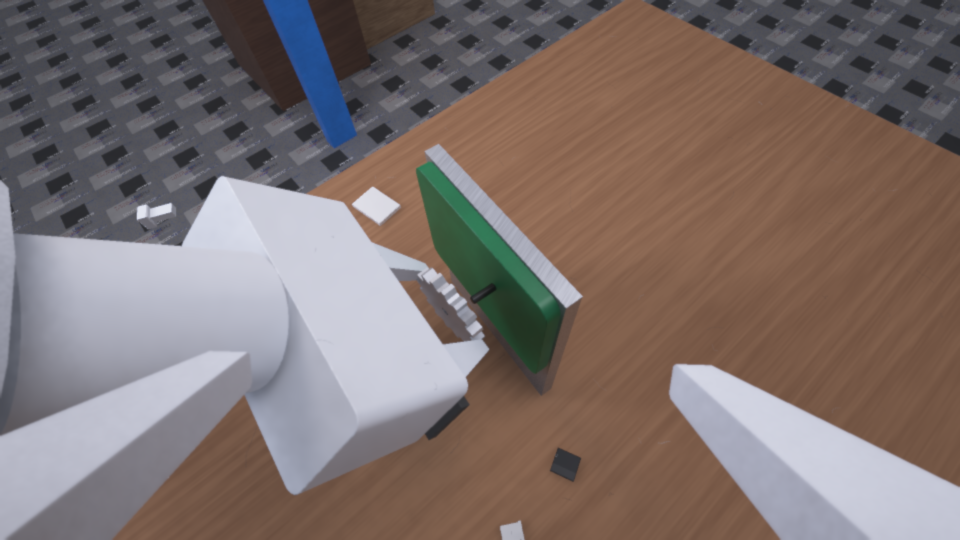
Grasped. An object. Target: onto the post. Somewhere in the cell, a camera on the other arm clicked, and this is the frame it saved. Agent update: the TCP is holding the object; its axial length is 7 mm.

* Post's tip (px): (471, 301)
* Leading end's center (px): (454, 303)
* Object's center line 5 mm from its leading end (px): (447, 309)
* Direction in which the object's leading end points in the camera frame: [0.75, -0.59, 0.31]
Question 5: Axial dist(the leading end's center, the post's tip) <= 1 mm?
No
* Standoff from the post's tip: 11.1 mm
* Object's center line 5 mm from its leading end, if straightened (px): (447, 308)
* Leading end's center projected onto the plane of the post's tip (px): (470, 293)
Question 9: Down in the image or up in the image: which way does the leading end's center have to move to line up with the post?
Down
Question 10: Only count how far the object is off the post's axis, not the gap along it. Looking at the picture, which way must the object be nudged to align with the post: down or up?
Down
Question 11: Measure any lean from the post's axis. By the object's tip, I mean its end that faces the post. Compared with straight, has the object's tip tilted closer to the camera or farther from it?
Farther from the camera.
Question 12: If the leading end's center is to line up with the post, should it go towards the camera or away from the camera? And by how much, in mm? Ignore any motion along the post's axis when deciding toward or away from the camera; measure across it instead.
Can't tell exactly from this view: probably between 3.0 mm away and 15.0 mm away. I'd look again from closer, or from another side.
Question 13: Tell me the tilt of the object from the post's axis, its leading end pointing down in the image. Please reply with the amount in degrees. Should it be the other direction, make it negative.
-6
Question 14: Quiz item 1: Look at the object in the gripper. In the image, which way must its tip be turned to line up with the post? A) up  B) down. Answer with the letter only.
B
